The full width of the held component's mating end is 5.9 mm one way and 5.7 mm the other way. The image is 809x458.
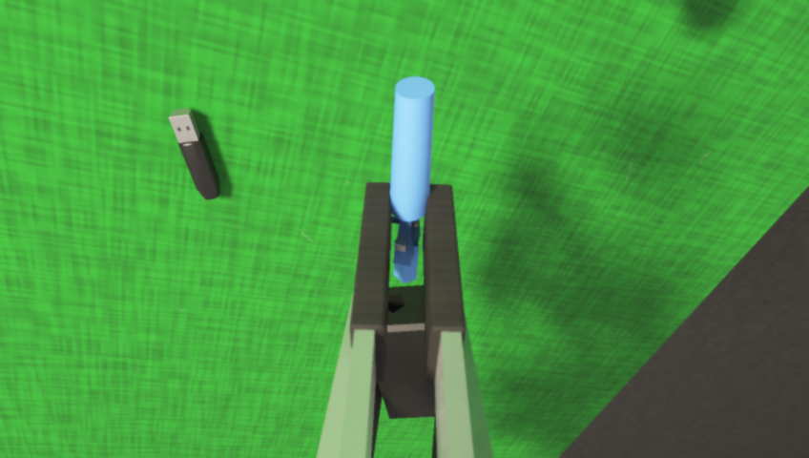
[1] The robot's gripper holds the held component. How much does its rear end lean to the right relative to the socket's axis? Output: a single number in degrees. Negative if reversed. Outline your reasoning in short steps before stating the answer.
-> Tip at [405, 274]
50 mm back along its center line: [414, 101]
If it were straight, that would be at [375, 102]
The difference has a component of 38.9 px to the right
At about 5.36 px/mm, that's 38.9 / 5.36 = 7.3 mm
Its rear end leans asin(7.3 / 50) = 8° that way, so its tip points to the left
Answer: +8

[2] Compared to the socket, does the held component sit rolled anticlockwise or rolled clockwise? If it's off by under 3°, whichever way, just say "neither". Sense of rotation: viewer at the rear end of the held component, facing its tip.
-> clockwise
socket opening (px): [393, 302]
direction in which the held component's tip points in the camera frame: [-0.04, 0.71, 0.70]
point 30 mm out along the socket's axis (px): [376, 224]
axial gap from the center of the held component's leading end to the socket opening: 11.2 mm
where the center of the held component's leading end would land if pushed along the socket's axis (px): [410, 301]
